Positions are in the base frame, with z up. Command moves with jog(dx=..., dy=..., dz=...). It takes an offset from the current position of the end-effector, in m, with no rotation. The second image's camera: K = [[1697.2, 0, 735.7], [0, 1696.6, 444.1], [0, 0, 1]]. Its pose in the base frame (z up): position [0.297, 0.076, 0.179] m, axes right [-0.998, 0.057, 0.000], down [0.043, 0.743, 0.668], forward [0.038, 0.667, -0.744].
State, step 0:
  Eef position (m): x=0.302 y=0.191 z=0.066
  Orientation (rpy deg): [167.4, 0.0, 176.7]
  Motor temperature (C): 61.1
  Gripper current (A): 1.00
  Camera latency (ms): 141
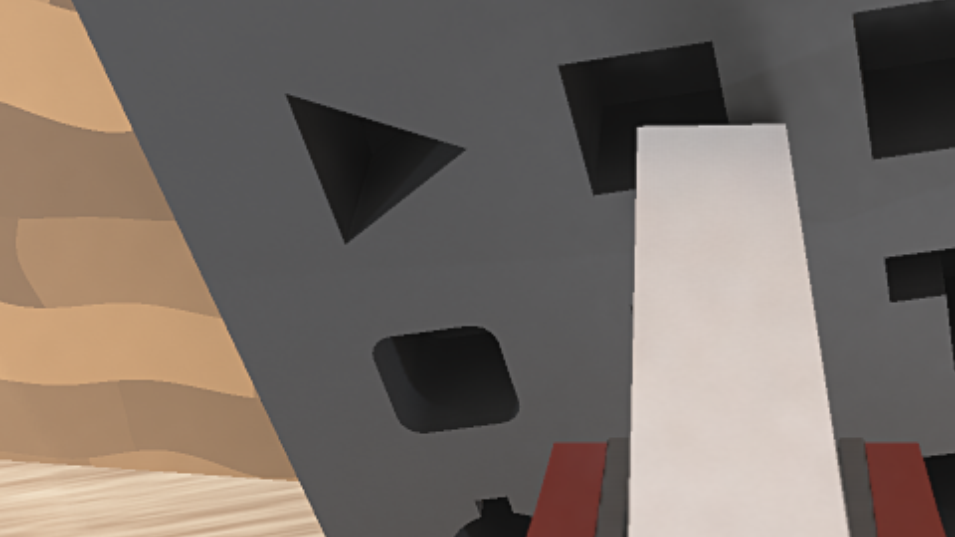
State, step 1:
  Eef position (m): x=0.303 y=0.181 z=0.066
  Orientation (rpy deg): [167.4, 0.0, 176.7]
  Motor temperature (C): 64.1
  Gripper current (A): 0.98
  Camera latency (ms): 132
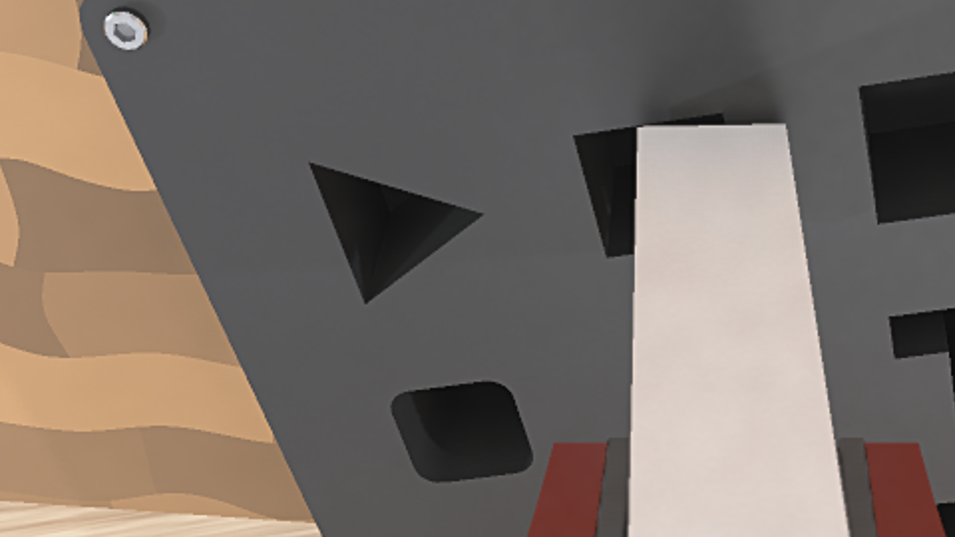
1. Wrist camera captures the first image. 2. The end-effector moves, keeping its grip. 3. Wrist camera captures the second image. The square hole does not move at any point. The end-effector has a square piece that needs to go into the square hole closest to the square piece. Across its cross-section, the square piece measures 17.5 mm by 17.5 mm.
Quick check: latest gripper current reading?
0.98 A
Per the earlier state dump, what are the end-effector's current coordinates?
x=0.303 y=0.181 z=0.066
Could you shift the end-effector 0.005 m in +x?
jog(dx=0.005, dy=0.000, dz=0.000)
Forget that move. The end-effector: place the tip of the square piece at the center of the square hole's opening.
jog(dx=0.006, dy=0.001, dz=-0.003)
